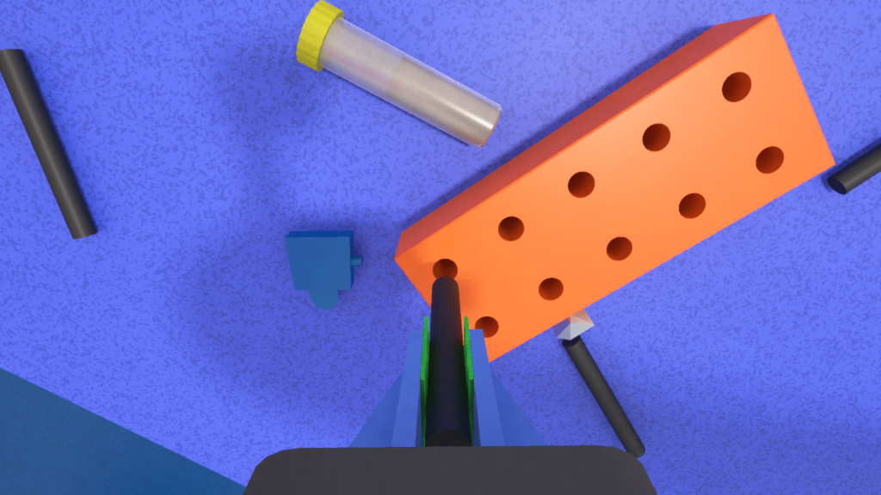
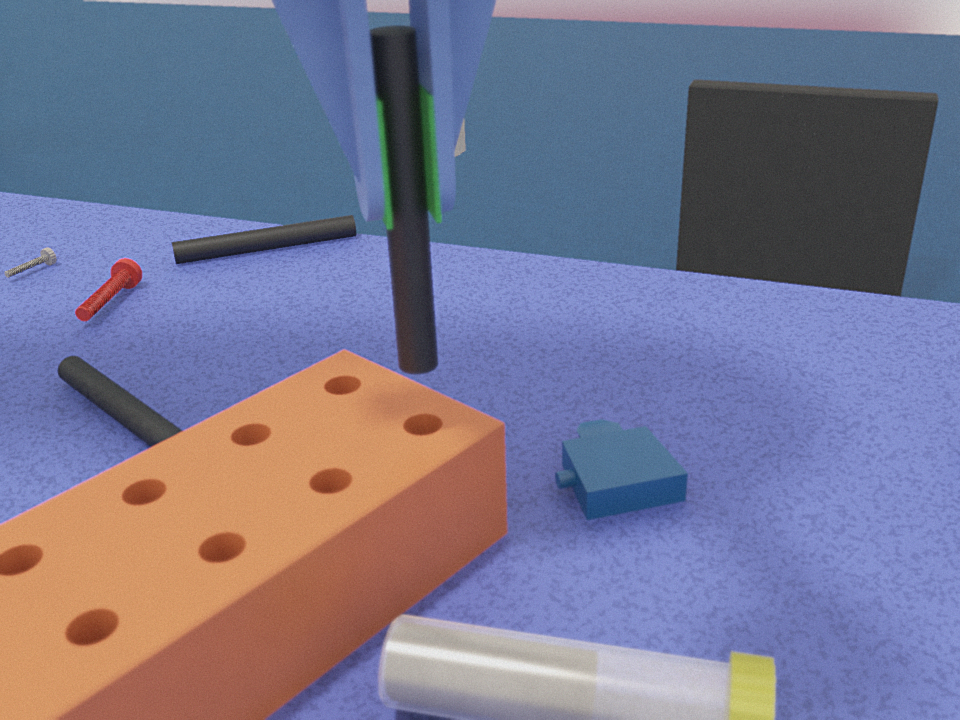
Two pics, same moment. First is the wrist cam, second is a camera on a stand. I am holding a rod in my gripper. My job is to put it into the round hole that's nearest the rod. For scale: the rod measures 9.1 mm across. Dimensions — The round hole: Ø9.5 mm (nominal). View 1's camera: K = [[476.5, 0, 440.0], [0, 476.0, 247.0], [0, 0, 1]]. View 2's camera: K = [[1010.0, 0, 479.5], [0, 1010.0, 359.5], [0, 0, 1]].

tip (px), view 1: [445, 288]
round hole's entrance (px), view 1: [445, 270]
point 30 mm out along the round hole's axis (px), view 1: [445, 306]
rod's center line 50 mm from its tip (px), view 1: [446, 374]
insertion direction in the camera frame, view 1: [0.01, -0.33, 0.94]
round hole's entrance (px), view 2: [422, 424]
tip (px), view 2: [418, 364]
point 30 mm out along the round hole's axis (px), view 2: [414, 312]
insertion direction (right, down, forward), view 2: [0.03, 0.87, 0.50]
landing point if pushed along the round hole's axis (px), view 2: [422, 424]
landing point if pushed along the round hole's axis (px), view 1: [445, 270]
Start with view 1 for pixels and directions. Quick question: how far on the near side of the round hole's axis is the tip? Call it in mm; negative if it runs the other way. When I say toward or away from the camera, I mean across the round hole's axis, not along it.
0
